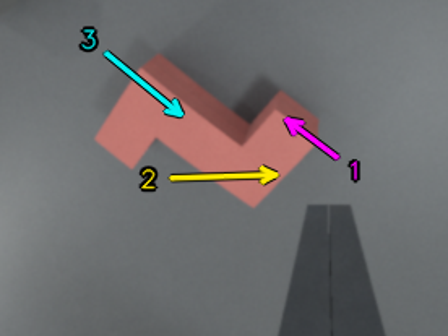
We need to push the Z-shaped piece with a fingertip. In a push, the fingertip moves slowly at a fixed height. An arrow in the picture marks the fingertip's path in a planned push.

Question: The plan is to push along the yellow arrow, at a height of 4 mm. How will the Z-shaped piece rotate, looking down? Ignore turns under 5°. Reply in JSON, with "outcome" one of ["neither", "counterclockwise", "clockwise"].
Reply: {"outcome": "counterclockwise"}
